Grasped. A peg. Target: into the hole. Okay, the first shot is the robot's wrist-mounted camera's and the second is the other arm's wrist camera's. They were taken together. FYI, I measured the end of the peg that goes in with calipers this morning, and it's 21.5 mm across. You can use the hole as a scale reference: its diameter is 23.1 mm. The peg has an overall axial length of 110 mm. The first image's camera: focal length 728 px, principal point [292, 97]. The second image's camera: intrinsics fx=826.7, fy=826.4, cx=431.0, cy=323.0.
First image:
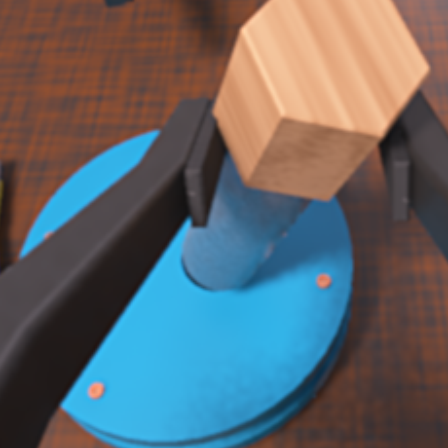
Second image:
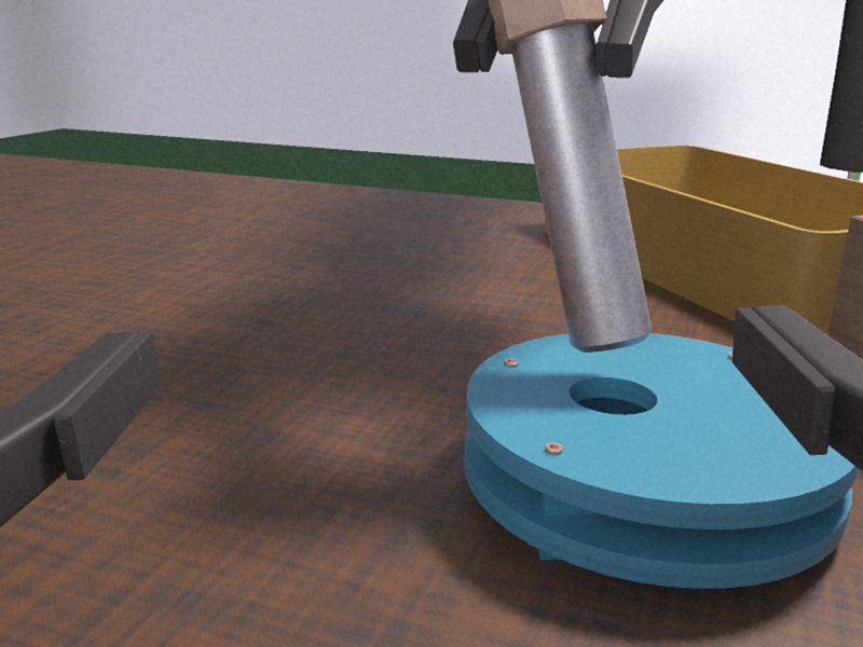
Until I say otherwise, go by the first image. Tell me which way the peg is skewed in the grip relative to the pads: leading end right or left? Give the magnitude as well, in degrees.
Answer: left, 17°
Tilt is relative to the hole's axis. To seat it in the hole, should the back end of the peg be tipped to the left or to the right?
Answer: left
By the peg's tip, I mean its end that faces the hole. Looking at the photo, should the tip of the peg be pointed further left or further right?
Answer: It should be pointed further right.
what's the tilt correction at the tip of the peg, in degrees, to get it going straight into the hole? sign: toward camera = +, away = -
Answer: +16°
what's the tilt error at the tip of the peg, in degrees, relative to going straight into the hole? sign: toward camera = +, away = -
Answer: -16°
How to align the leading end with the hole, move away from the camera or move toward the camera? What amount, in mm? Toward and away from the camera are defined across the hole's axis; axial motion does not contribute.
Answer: away, 6.2 mm
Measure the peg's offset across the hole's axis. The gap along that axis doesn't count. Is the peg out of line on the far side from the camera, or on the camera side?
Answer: On the camera side, 6.2 mm.
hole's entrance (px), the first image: [220, 254]
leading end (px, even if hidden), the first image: [220, 253]
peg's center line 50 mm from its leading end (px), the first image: [257, 190]
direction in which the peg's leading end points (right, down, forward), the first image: [-0.24, 0.46, 0.85]
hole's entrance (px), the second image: [612, 395]
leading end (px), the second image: [612, 344]
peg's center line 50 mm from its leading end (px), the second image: [575, 159]
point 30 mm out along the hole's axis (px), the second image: [623, 287]
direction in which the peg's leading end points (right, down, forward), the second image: [0.21, 0.97, 0.08]
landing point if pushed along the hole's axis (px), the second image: [608, 385]
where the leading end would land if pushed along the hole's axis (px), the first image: [225, 272]
